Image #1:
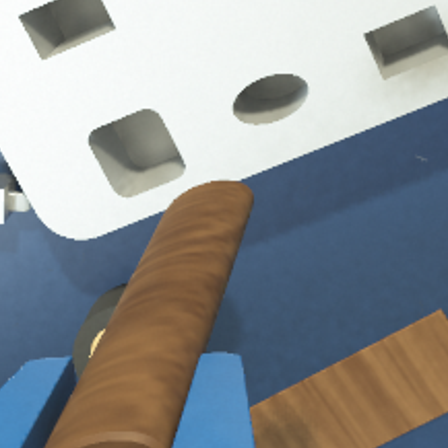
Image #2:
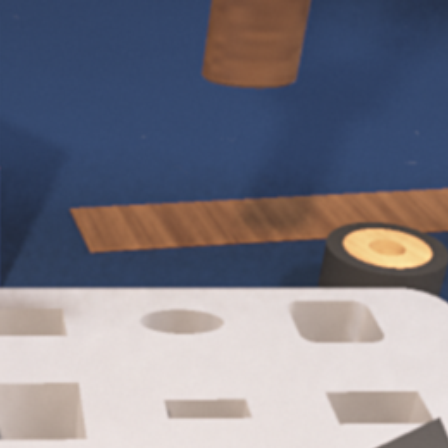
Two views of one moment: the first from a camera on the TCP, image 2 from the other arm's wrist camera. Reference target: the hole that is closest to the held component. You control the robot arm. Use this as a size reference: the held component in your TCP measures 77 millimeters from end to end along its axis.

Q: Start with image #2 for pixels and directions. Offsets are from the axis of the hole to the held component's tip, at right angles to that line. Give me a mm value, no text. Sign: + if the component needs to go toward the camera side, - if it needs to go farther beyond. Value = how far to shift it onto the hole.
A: 4
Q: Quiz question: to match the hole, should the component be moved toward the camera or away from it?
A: Toward it
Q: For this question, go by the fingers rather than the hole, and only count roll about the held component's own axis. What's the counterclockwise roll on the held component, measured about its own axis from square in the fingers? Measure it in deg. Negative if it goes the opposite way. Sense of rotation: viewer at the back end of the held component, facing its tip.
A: 24
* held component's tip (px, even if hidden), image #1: [208, 209]
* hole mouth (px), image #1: [270, 99]
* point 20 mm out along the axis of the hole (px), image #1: [261, 128]
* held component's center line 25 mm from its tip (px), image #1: [182, 272]
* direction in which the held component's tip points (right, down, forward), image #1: [0.03, -0.33, 0.95]
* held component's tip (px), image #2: [248, 80]
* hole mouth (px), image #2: [181, 321]
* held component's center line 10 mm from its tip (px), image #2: [257, 25]
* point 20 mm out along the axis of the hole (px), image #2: [191, 236]
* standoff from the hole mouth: 51 mm
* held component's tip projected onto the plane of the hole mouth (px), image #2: [216, 317]
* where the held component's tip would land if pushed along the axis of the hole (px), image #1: [242, 119]
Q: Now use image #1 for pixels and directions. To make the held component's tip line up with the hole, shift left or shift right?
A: right
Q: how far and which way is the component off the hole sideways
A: 5 mm left
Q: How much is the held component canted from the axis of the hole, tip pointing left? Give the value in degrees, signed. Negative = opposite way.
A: -1
